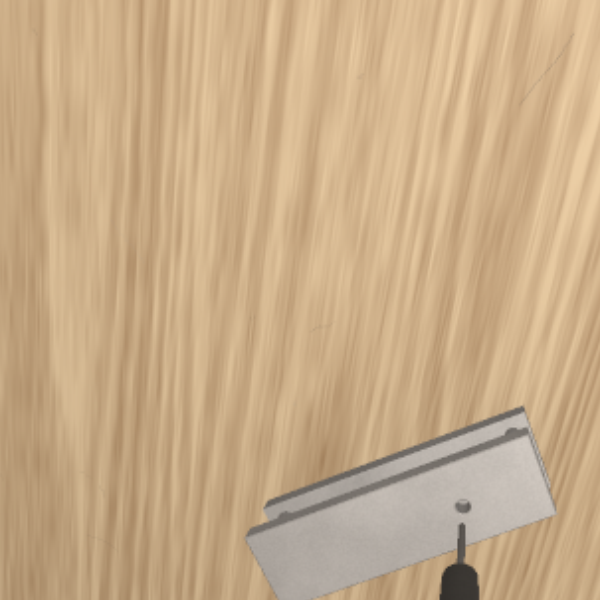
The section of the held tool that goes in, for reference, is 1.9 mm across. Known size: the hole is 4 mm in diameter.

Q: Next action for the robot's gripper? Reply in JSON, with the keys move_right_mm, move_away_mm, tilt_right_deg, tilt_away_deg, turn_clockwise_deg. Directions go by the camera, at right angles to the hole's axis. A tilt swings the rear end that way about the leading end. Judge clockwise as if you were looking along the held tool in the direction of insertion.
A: {"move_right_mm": 0.0, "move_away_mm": -0.5, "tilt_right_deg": 0, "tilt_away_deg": 0, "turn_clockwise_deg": 0}
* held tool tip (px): (462,522)
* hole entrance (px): (462,507)
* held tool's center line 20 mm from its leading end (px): (461,552)
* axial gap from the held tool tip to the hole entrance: 10.4 mm
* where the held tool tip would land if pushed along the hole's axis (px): (462,508)
